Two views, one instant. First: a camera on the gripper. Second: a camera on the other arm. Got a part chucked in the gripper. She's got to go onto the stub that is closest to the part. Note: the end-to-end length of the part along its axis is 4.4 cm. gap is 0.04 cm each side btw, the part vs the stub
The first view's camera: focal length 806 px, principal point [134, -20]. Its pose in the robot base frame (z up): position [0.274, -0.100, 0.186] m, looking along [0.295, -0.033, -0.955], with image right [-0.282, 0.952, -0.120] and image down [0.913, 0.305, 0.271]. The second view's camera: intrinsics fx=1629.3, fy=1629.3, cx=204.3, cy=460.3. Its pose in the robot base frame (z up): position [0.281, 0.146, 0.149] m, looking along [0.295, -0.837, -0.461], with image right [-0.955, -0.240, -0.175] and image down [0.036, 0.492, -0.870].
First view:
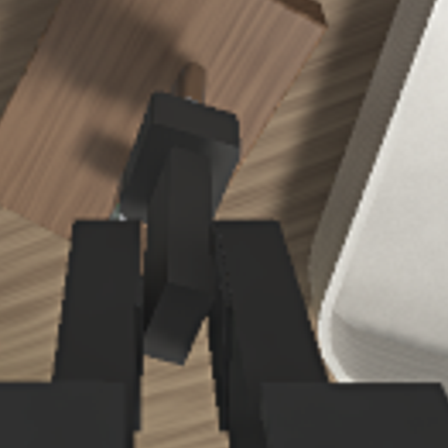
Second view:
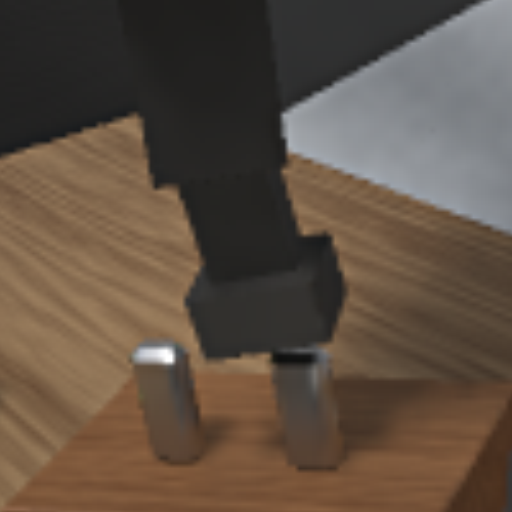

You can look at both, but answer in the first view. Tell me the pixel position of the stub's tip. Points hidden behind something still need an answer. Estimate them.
[182, 124]
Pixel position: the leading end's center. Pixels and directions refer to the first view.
[179, 146]
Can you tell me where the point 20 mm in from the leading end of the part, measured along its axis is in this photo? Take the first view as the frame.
[177, 215]
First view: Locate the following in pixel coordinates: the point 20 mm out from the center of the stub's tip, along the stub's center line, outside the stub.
[175, 175]
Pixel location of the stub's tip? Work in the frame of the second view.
[297, 348]
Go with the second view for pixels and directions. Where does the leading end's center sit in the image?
[277, 326]
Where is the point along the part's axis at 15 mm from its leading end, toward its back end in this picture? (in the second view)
[250, 245]
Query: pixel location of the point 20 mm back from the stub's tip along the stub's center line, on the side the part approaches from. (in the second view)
[278, 233]
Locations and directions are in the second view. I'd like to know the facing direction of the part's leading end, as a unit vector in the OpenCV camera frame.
[0.30, 0.81, 0.50]
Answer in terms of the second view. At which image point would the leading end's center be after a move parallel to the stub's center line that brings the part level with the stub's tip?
[281, 350]
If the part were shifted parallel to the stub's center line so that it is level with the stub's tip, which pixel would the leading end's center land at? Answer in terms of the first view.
[180, 136]
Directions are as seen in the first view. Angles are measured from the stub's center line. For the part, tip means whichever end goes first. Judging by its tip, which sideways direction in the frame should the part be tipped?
Right
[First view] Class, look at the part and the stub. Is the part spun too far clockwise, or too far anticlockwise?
anticlockwise
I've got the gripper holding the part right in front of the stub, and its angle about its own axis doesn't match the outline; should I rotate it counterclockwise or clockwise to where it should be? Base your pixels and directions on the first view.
Rotate it 10° clockwise.
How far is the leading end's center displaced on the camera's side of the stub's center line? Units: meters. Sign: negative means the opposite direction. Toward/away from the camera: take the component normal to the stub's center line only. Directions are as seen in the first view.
-0.0026
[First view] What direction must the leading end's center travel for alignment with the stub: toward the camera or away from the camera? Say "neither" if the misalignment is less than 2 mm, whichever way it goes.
Toward
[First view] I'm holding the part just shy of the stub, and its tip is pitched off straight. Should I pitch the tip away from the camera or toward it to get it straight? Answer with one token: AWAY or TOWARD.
AWAY
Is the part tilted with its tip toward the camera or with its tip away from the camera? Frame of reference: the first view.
It's tilted 7° with its tip toward the camera.
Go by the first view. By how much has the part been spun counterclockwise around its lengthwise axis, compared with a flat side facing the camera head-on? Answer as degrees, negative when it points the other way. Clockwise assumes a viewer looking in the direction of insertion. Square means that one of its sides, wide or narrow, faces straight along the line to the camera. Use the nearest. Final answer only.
-17
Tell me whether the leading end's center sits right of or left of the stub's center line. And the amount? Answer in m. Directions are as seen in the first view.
Left, 0.0001 m
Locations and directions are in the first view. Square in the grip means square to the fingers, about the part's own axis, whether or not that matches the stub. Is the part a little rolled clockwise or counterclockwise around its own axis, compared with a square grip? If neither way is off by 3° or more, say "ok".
Clockwise
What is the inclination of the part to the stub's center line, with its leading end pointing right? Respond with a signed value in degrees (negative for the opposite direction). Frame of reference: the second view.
7
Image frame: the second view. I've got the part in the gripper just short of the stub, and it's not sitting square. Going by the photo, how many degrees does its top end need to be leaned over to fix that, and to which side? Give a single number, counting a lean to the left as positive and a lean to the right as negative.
-7°
